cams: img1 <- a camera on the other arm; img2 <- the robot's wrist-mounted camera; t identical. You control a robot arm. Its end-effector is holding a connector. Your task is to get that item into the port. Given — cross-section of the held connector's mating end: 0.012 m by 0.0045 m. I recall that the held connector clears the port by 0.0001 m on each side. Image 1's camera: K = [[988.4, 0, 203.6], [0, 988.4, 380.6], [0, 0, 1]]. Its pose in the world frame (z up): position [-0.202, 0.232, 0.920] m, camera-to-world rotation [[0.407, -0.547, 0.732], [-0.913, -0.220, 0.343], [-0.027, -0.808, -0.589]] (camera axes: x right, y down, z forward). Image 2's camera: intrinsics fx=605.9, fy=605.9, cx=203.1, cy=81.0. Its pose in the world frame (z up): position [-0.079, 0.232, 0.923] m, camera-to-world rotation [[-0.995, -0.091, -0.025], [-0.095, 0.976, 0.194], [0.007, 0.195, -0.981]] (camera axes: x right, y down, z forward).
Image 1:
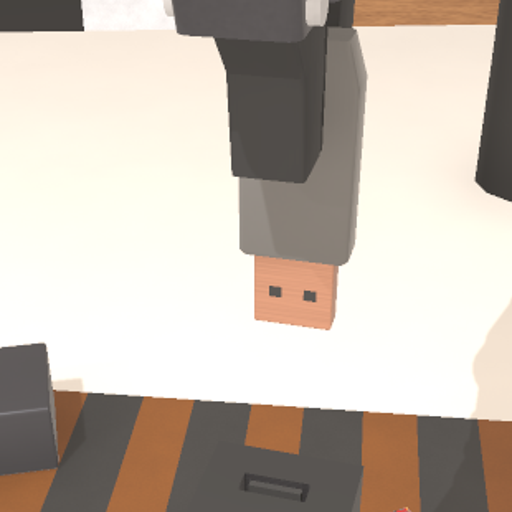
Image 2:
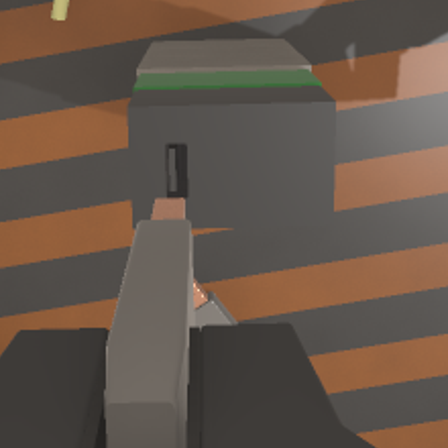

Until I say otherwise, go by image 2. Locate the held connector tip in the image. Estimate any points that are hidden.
(171, 234)
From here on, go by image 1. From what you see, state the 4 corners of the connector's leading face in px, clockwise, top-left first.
(260, 305), (335, 316), (330, 331), (253, 320)
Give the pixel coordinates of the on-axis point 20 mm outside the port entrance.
(276, 397)
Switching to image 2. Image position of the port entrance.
(176, 171)
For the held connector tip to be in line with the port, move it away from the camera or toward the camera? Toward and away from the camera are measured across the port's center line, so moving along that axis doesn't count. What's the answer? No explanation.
Away
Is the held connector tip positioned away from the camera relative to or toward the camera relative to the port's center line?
Toward
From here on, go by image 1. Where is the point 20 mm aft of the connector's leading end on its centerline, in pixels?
(298, 200)
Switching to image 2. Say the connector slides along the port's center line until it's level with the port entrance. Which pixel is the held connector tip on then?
(179, 158)
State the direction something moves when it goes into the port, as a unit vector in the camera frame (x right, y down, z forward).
[-0.01, -0.20, 0.98]
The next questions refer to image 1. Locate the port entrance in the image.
(274, 487)
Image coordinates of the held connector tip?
(294, 318)
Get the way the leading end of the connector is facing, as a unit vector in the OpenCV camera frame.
[0.02, 0.81, 0.58]
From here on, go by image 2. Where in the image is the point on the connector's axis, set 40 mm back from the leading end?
(147, 436)
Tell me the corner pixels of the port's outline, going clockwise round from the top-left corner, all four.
(164, 143), (186, 143), (188, 198), (166, 198)
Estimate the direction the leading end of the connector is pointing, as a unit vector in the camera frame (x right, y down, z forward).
[0.00, -0.20, 0.98]
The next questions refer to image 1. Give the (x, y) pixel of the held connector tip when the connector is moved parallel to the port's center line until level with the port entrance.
(289, 492)
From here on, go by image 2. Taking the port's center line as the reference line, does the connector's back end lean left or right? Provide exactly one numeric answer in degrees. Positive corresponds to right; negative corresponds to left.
0
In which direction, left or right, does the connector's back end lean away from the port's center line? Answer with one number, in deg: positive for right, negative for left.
0
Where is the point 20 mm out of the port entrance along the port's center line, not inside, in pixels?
(172, 209)
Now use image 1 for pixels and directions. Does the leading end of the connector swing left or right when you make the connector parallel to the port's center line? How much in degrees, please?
0 degrees
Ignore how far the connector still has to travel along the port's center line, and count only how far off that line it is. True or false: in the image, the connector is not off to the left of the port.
True
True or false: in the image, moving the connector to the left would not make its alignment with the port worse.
True
